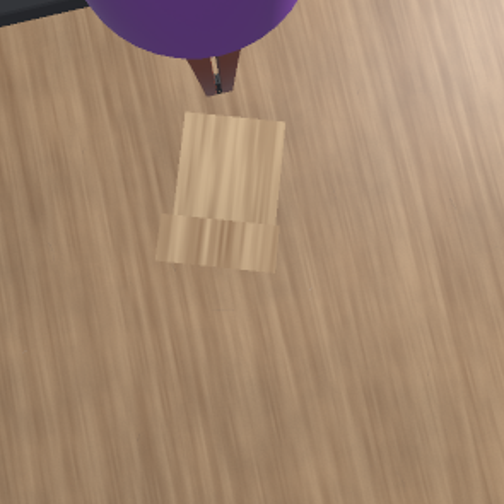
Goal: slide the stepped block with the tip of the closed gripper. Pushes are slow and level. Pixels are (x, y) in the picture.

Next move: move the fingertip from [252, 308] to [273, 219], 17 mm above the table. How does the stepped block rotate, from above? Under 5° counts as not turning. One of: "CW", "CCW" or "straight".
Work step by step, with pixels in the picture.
In the picture, it goes mostly up.
The center of mass is at [224, 215].
The push's line passes right of the center of mass.
Pushing up, right of the center of mass, turns it counterclockwise.
Answer: CCW
